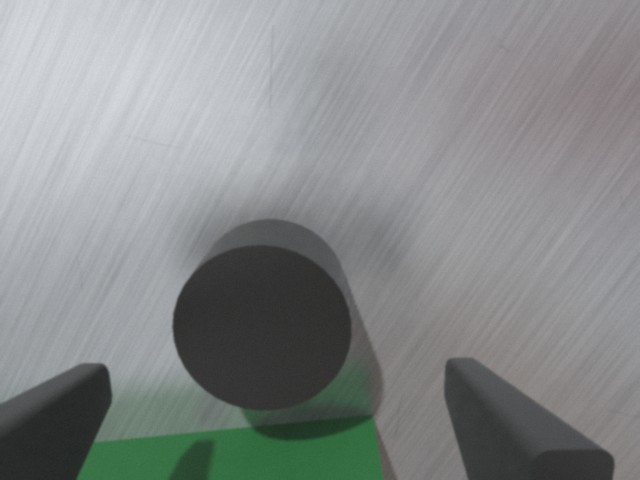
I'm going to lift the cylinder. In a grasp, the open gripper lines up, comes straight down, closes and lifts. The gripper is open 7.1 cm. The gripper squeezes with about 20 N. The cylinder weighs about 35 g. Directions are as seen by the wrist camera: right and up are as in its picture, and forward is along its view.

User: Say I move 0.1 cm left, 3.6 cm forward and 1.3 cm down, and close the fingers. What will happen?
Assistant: It slips out as the fingers close.

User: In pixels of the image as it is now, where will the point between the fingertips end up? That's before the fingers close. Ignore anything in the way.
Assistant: [283, 393]

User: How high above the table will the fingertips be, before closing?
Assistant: 1.1 cm
